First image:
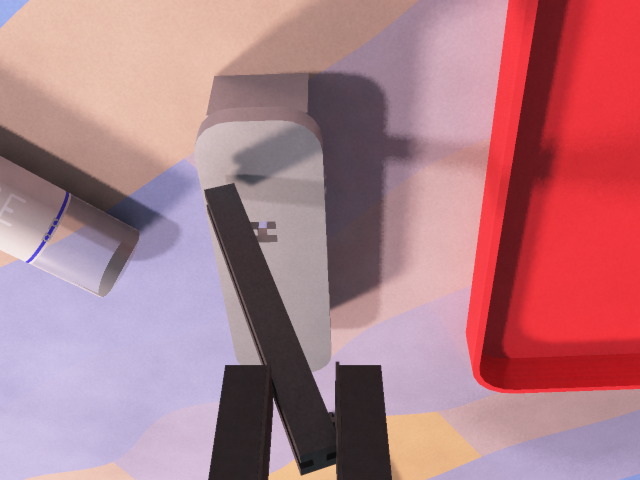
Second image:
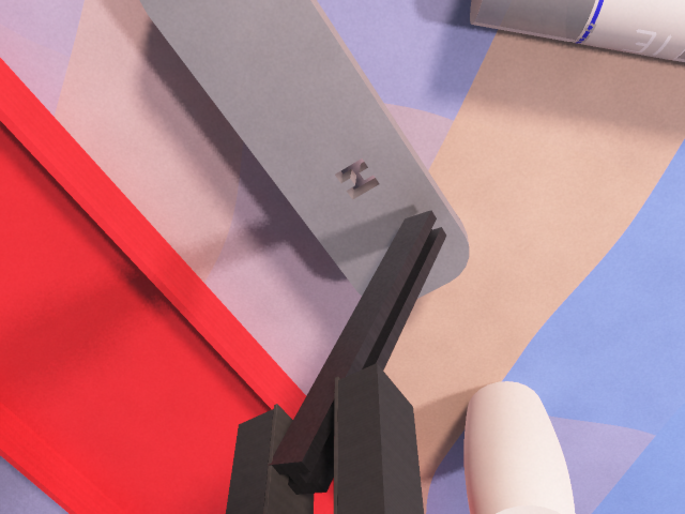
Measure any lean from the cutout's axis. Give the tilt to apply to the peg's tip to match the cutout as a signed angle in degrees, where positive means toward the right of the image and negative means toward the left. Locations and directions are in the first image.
+20°
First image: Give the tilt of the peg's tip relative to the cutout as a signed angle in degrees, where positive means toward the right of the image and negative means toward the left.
-20°
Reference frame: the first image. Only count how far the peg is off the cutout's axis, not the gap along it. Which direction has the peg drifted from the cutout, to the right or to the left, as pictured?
It has drifted to the left.
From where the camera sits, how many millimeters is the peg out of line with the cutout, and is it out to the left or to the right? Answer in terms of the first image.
12.1 mm, to the left
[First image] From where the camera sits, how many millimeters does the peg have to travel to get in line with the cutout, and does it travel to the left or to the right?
12.1 mm, to the right
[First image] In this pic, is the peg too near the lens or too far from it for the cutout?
Too near
